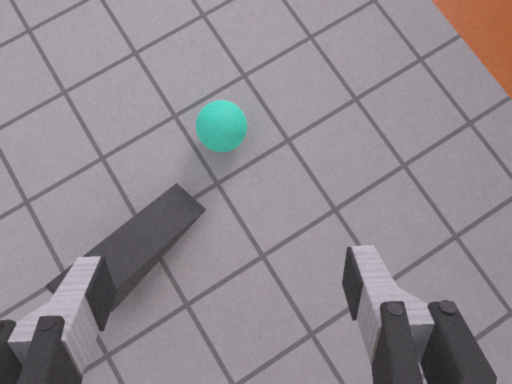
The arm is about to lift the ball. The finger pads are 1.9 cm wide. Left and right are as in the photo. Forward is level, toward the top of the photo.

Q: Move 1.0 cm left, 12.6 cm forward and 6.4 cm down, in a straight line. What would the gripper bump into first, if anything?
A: Nothing

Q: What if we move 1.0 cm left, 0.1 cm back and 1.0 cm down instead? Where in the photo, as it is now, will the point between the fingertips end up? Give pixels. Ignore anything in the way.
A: (204, 271)

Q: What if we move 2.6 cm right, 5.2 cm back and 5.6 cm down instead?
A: (288, 379)

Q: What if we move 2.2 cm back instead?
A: (227, 332)

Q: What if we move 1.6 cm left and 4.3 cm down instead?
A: (201, 269)

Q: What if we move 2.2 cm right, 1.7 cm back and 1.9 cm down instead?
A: (285, 311)

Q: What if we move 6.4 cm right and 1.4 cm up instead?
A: (417, 270)

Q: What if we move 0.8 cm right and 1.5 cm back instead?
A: (250, 313)

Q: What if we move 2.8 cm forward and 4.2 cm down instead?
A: (234, 211)
